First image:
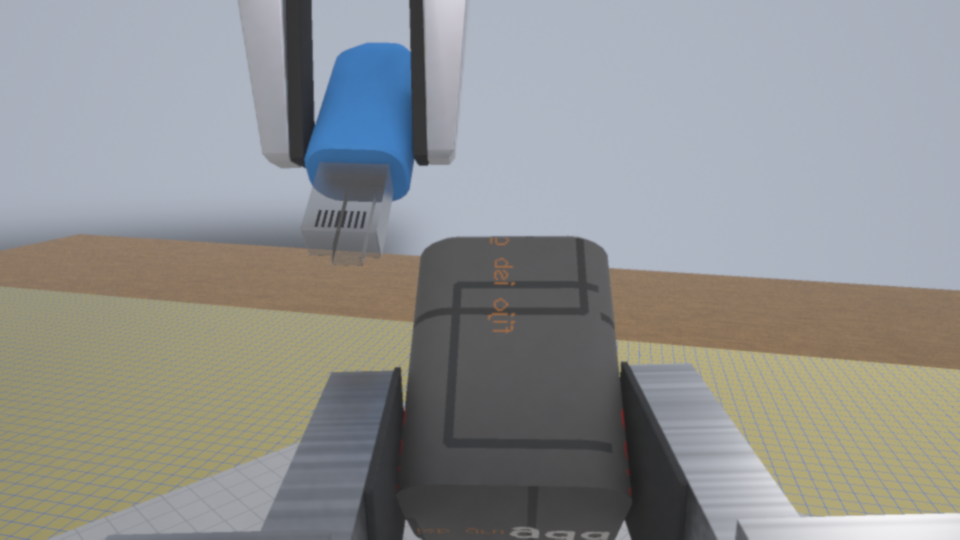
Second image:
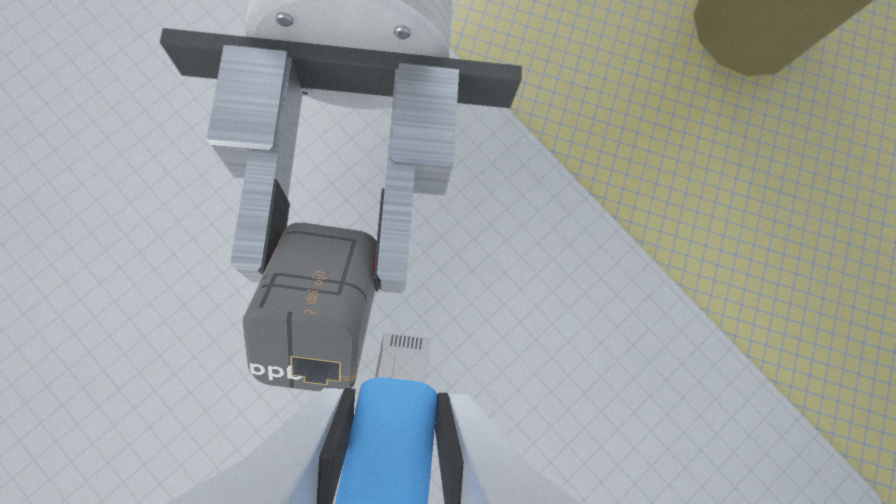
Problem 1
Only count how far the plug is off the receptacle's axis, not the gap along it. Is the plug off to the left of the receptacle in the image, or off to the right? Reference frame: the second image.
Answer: It's off to the right.
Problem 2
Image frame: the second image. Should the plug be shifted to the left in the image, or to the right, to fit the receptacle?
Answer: It should be shifted to the left.
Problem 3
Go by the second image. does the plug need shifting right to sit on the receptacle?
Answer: no
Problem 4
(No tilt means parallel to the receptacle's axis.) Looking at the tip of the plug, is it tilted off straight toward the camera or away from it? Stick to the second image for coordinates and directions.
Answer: Toward
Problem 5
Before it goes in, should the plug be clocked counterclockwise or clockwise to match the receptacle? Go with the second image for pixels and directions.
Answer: clockwise
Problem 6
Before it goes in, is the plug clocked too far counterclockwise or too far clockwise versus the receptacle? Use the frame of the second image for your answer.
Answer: counterclockwise
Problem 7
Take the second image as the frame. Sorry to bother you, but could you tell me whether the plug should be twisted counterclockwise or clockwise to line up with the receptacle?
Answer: Clockwise
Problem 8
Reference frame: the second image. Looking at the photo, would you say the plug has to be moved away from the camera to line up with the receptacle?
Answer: Yes
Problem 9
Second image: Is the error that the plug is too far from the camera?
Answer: No
